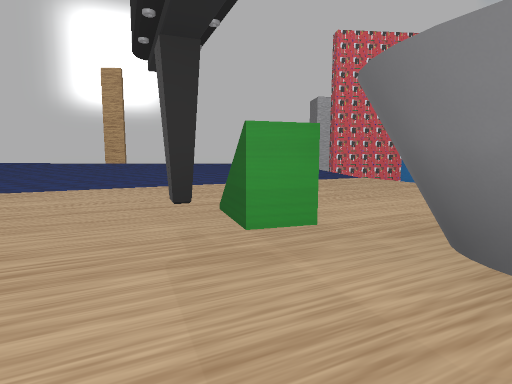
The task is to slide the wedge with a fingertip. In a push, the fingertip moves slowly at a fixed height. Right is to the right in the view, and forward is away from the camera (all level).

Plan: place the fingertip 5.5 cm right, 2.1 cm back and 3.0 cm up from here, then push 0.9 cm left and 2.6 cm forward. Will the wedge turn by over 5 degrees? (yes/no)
no
